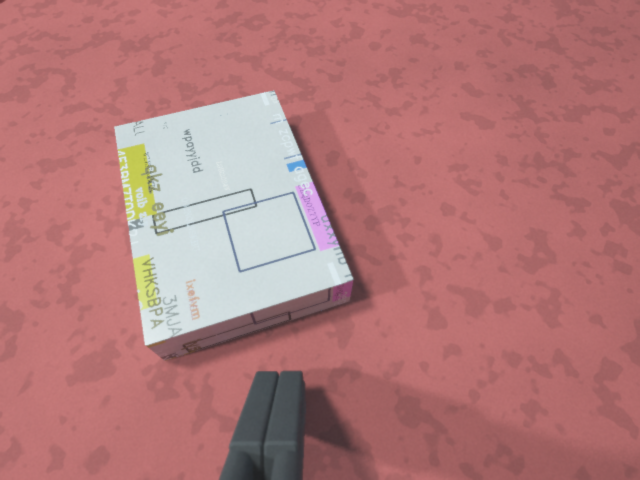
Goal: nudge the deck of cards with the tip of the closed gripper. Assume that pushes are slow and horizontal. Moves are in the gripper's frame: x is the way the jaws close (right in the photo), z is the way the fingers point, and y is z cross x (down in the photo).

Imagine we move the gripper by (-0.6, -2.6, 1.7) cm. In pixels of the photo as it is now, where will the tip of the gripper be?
(263, 292)

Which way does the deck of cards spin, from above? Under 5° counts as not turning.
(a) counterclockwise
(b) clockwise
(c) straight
c

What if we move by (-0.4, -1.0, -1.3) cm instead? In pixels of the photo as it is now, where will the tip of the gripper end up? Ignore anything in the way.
(256, 380)
